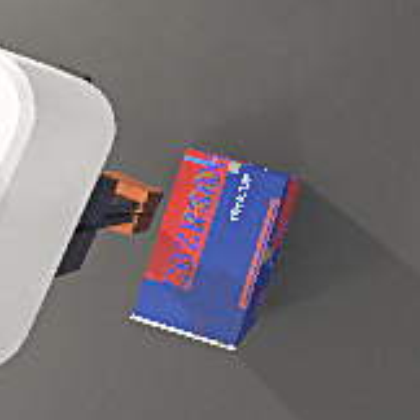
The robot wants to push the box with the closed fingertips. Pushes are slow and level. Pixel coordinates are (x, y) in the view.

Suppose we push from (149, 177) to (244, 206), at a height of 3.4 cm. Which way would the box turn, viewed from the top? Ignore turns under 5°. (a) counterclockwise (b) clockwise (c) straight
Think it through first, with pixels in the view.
In the view, it goes mostly right.
The center of mass is at (225, 240).
The push's line passes above the center of mass.
Pushing right, above the center of mass, turns it clockwise.
Answer: b
